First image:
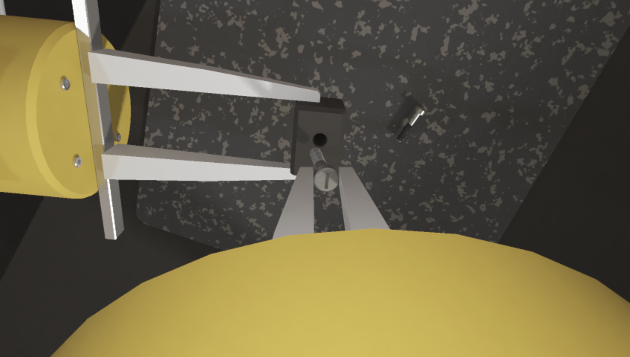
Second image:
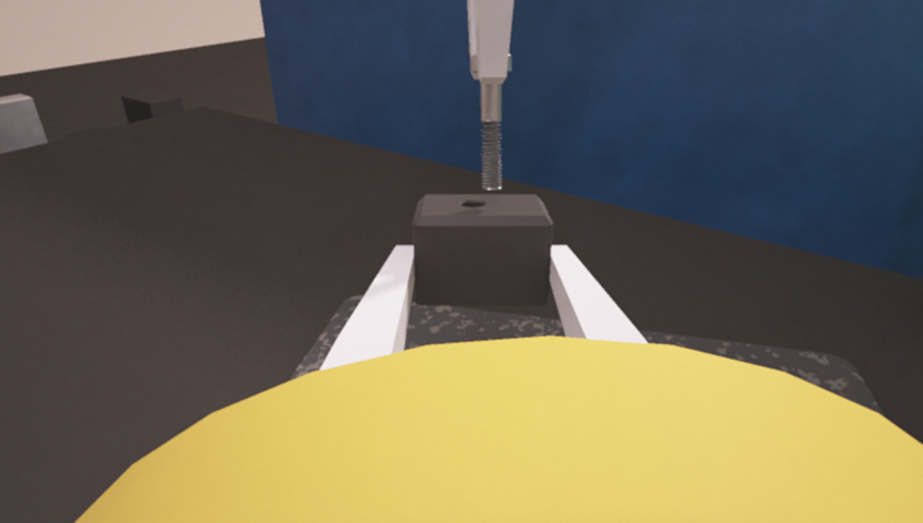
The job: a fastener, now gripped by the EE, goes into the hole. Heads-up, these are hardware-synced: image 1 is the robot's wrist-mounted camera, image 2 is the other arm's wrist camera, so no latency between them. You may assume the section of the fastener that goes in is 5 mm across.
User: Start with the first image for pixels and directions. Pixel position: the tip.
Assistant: (315, 152)
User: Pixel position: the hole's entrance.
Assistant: (319, 139)
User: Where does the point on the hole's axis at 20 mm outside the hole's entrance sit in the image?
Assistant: (320, 155)
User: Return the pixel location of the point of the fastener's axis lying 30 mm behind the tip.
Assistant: (326, 179)
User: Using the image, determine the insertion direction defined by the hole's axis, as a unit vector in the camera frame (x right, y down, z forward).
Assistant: [-0.01, -0.40, 0.92]
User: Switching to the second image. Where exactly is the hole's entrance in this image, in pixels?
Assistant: (472, 203)
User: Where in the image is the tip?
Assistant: (491, 188)
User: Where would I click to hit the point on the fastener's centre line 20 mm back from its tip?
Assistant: (491, 103)
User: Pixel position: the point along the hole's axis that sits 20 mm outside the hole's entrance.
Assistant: (473, 121)
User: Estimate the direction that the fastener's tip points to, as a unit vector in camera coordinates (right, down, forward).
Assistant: [0.02, 0.97, 0.24]
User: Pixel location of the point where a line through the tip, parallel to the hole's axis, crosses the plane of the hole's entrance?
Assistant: (491, 205)
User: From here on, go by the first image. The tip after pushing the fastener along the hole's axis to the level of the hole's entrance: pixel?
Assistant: (315, 149)
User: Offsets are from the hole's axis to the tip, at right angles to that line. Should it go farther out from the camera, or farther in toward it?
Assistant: Farther in toward the camera, 4 mm.
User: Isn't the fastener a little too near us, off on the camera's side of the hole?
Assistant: No
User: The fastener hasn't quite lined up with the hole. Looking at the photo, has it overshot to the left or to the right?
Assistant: It has overshot to the left.
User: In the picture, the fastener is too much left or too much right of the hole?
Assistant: Too much left
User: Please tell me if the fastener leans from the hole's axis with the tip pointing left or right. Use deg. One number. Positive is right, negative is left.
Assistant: -7
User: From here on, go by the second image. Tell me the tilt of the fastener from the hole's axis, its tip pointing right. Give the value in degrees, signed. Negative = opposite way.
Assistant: 1
